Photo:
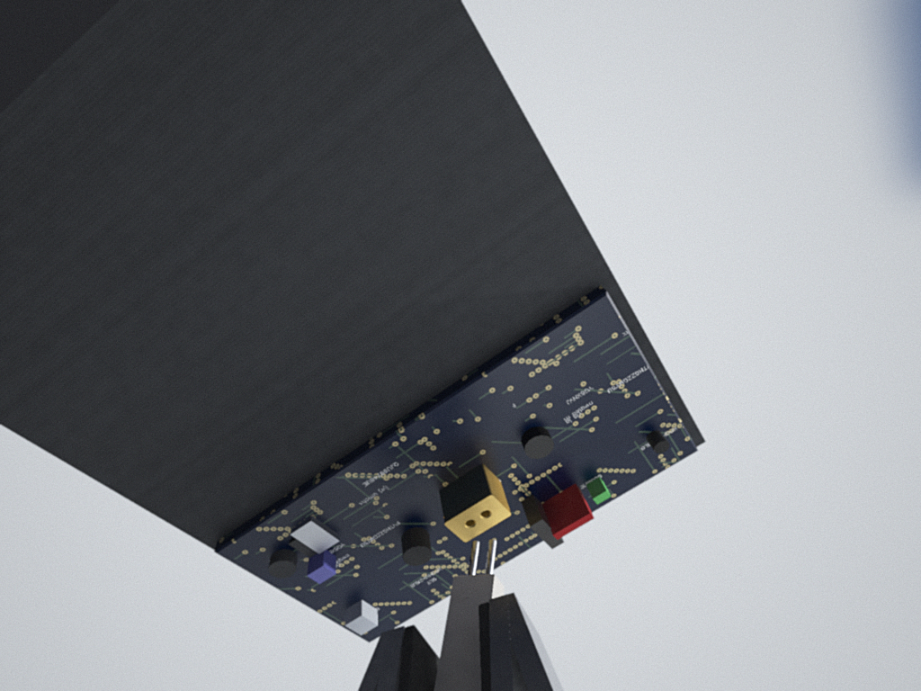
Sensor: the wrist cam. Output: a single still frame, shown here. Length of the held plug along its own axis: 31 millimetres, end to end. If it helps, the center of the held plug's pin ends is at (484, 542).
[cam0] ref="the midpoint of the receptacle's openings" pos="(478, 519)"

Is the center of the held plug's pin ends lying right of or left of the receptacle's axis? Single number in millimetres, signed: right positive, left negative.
0.1
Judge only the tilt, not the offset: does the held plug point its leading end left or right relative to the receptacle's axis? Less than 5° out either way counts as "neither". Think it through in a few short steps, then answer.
Leading end at (484, 542)
20 mm back along its center line: (468, 658)
If it were straight, that would be at (510, 646)
The difference has a component of 44.2 px left
At about 6.3 px/mm, that's 44.2 / 6.3 = 7.0 mm
Its rear end leans asin(7.0 / 20) = 20° that way, so its leading end points right
Answer: Right
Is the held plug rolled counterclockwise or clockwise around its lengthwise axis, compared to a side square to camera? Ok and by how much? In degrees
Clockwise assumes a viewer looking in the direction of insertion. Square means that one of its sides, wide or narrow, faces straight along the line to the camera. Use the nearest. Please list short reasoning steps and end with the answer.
Across its leading end, its midline runs from (472, 542) to (495, 541)
Square to the camera, that would run from (471, 539) to (496, 544)
So it's rolled about 27° counterclockwise
Answer: 27° counterclockwise
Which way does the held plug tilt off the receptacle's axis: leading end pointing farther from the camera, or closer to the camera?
Closer
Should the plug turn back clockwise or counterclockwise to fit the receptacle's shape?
counterclockwise
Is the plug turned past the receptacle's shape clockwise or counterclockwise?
clockwise
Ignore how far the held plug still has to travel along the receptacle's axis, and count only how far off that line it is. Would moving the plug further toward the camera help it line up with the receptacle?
Yes
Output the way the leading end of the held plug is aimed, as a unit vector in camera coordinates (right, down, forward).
[0.16, -0.66, 0.73]
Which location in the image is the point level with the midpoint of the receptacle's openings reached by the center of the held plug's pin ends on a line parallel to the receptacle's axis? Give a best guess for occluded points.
(483, 537)
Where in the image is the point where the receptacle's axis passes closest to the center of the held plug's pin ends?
(479, 523)
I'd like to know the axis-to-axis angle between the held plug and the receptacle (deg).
22
